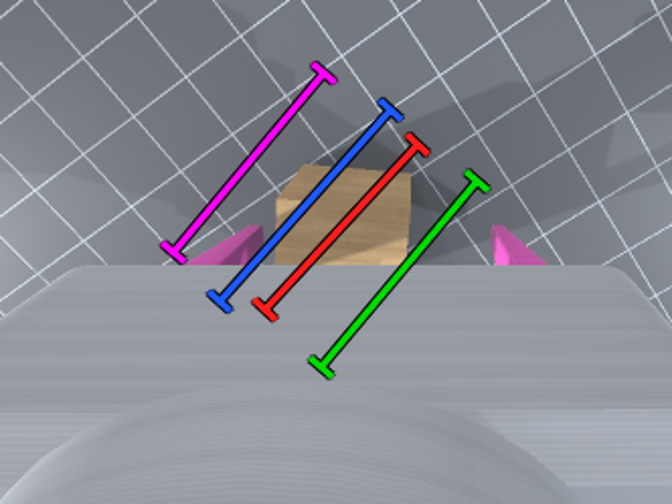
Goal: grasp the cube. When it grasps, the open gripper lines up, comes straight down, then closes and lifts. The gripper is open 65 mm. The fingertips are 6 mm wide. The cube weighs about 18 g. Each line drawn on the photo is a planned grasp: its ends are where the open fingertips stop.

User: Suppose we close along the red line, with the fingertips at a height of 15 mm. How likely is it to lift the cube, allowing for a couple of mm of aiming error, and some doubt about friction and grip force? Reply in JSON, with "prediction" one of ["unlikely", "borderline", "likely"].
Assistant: {"prediction": "likely"}
